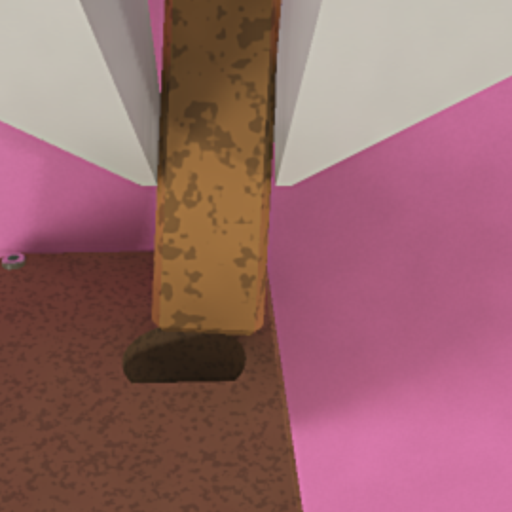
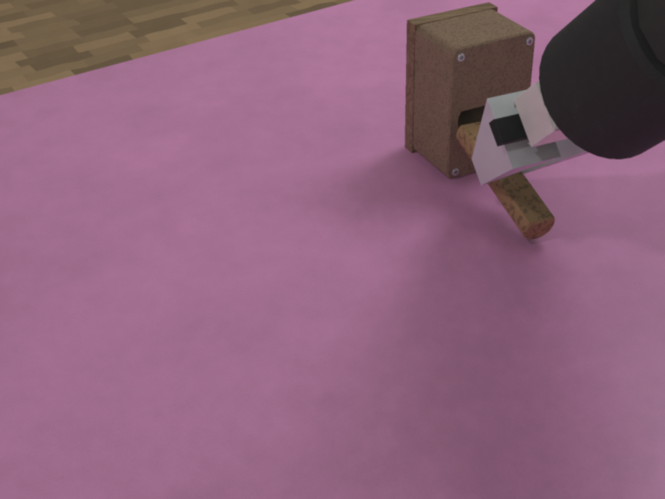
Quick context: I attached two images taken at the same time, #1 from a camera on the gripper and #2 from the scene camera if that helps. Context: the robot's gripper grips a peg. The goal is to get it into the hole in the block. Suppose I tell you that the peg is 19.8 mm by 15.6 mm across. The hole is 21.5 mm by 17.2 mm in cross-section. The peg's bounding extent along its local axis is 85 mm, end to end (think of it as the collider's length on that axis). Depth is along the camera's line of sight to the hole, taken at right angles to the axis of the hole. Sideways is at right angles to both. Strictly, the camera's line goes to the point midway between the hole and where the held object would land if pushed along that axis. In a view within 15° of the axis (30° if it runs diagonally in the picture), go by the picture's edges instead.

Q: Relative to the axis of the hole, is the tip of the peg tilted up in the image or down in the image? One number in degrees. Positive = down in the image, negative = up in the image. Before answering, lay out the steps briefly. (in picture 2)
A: Tip at (470, 128)
50 mm back along its center line: (509, 185)
If it were straight, that would be at (518, 164)
The difference has a component of 21.6 px down in the image
At about 1.78 px/mm, that's 21.6 / 1.78 = 12.1 mm
Its tail end leans asin(12.1 / 50) = 14° that way, so its tip points up in the image
Answer: -14
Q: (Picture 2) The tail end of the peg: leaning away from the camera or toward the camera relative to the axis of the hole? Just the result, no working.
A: away
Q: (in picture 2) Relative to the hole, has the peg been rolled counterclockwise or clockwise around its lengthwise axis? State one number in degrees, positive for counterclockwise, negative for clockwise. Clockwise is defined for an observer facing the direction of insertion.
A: -2
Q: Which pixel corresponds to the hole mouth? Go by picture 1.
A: (184, 358)
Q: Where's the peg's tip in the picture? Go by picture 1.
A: (207, 325)
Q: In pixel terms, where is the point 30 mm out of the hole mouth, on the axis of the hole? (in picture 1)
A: (180, 202)
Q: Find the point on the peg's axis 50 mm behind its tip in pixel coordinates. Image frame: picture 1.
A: (221, 40)
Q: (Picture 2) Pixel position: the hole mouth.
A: (472, 118)
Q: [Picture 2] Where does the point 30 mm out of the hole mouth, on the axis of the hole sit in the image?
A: (501, 138)
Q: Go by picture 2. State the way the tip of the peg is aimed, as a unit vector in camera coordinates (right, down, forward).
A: [-0.38, -0.72, 0.58]
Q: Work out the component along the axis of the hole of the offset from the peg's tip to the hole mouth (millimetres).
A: 3.7 mm
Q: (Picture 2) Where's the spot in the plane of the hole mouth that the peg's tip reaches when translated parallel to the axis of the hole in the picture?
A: (466, 126)
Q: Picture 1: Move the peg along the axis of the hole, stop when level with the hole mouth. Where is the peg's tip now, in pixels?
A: (207, 342)
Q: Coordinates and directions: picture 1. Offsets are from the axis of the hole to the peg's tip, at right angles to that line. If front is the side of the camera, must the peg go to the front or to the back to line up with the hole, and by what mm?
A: To the front, 4.5 mm.
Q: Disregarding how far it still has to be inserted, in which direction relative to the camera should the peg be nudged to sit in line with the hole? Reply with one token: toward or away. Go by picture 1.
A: toward
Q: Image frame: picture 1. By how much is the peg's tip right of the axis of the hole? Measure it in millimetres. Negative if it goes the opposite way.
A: +4.2
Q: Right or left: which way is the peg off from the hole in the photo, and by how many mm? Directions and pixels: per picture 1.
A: Right, 4.2 mm
